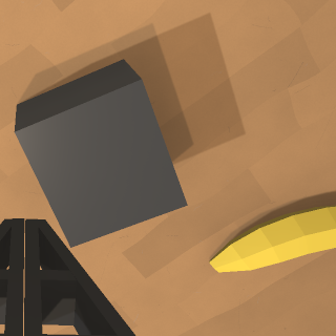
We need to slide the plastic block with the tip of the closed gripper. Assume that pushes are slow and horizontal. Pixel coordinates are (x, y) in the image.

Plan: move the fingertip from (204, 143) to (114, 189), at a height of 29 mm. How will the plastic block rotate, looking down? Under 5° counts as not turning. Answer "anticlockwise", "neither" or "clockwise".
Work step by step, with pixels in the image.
In the image, it goes mostly left.
The center of mass is at (97, 152). Projected to the push's height, it's at (99, 158).
The push's line passes below the center of mass.
Pushing left, below the center of mass, turns it clockwise.
Answer: clockwise
